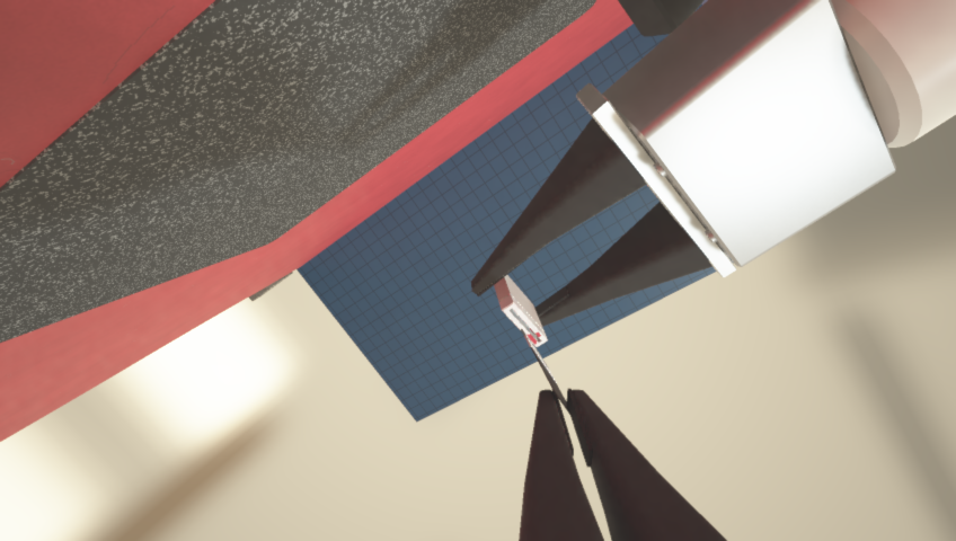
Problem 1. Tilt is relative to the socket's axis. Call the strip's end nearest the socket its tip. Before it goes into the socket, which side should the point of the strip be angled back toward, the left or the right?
It should be angled back toward the right.
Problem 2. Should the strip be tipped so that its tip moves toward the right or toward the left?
Its tip should move toward the right.
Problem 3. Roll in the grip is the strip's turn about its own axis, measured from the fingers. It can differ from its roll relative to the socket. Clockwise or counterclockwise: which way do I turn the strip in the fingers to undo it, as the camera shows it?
clockwise
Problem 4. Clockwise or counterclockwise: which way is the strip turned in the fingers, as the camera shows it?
counterclockwise
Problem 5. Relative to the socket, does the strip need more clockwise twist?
No.
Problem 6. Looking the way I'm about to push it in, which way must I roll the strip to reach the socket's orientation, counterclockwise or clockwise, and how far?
Counterclockwise, 7°.
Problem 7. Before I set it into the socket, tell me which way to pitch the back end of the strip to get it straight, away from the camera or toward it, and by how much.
Away from the camera by 3°
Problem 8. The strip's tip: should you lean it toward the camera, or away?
toward
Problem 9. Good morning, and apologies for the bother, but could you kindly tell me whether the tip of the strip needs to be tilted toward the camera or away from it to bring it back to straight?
Toward
